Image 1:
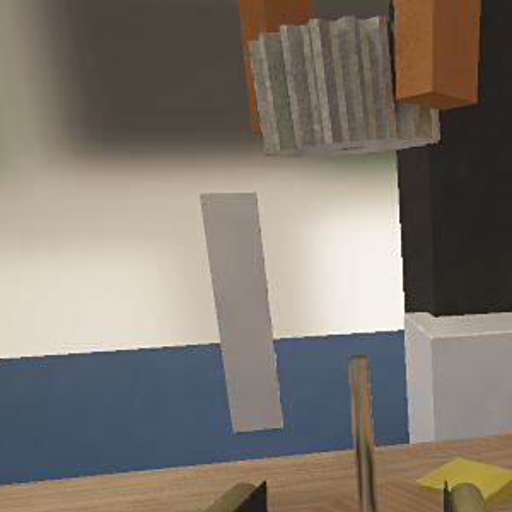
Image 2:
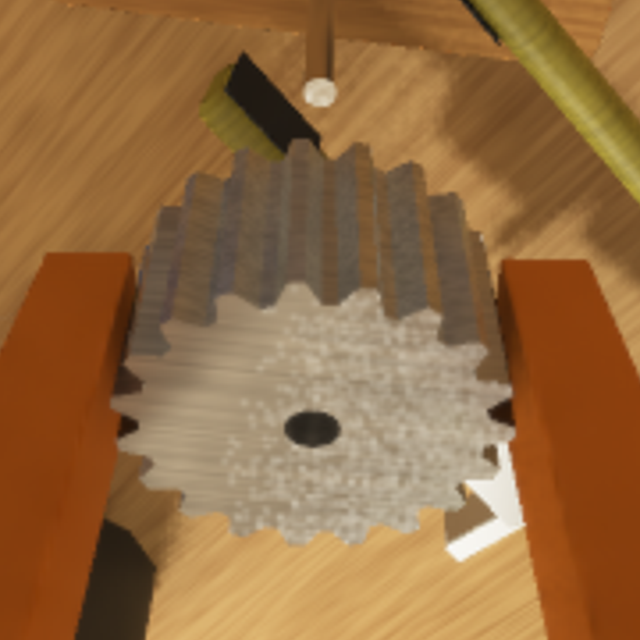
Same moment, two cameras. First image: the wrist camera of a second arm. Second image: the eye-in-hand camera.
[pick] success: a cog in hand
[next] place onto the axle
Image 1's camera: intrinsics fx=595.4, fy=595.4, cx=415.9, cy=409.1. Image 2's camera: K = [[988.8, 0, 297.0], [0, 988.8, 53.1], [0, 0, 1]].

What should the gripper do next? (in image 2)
Tilt the cog's rear end 4° nearer to the camera, pivoting on its leading end. Shift the cog 3.6 mm further from the camera. Then guide it straight on.
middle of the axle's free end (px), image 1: (357, 356)
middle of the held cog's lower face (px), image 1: (353, 148)
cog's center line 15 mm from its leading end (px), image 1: (344, 71)
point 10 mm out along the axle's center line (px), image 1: (354, 315)
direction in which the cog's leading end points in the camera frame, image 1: [0.09, 0.94, 0.34]
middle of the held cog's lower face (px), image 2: (314, 274)
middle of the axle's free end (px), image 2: (320, 92)
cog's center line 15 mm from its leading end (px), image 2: (313, 383)
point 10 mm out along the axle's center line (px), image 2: (319, 127)
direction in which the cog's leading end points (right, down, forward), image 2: [0.03, -0.53, 0.85]
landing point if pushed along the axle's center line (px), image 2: (319, 72)
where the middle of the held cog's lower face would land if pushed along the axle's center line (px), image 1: (367, 354)
